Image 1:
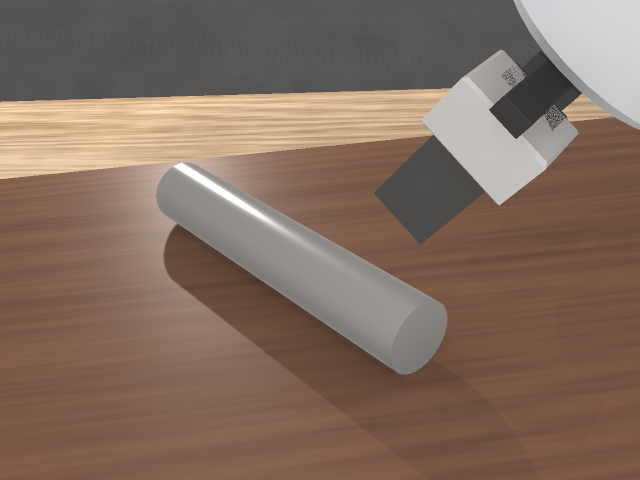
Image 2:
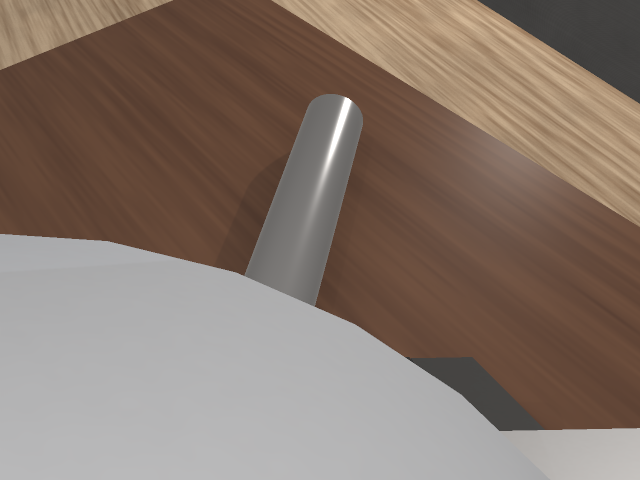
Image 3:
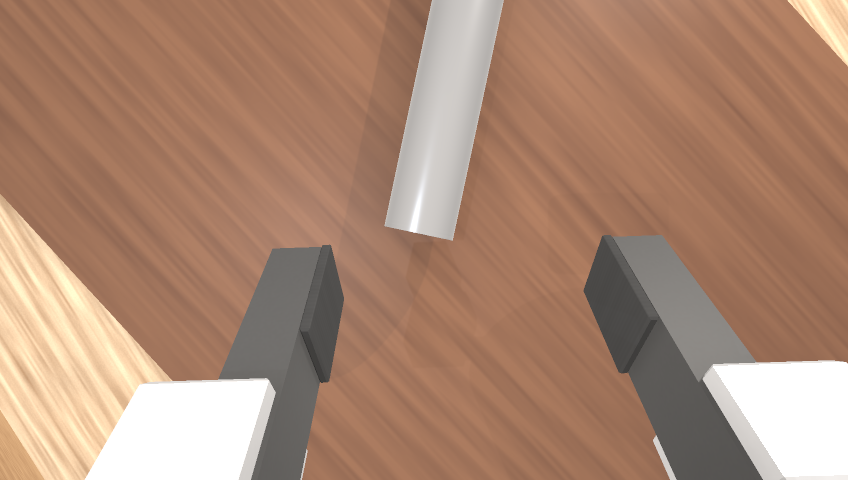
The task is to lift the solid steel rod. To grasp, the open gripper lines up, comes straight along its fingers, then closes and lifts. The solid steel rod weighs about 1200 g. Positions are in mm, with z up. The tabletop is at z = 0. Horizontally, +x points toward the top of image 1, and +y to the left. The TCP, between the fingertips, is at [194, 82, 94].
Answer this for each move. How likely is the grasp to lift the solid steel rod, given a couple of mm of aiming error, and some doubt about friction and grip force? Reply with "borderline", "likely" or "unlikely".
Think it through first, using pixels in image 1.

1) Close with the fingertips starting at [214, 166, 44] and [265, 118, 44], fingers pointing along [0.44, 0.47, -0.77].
Open fingertips: [249, 255] and [359, 189]
Their height above the table: 44 mm
Way in: clear.
Between the pads: nothing. They close 5 mm short of it.
Answer: unlikely
